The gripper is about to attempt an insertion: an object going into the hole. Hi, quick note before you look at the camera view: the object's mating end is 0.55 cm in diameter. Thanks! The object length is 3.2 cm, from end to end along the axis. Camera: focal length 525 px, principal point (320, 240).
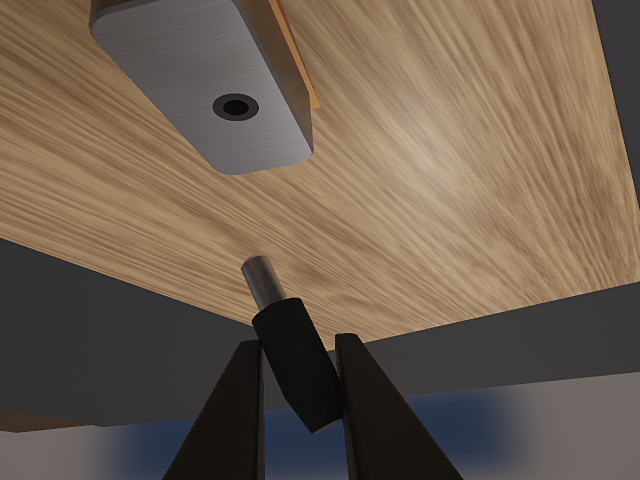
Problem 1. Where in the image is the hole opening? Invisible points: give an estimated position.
(235, 107)
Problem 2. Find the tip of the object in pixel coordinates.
(253, 259)
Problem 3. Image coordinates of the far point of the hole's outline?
(236, 115)
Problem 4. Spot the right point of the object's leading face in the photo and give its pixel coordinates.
(262, 256)
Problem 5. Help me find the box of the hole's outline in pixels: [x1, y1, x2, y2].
[222, 99, 248, 115]
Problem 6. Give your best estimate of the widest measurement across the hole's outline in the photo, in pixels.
26 px
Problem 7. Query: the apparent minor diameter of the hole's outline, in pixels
15 px
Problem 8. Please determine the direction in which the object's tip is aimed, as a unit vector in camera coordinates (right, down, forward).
[-0.43, -0.82, 0.39]
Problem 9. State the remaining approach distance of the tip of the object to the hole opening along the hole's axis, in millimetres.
41.8 mm
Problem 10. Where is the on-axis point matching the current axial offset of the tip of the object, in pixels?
(239, 279)
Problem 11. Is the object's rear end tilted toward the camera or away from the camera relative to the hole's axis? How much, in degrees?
toward, 6°
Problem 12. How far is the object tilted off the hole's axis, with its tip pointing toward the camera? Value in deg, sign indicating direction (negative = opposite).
-6
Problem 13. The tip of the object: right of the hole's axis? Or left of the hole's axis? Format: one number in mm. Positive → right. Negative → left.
+2.7
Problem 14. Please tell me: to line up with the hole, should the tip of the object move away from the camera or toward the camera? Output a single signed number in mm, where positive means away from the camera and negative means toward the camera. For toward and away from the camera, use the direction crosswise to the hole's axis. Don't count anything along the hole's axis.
+11.4
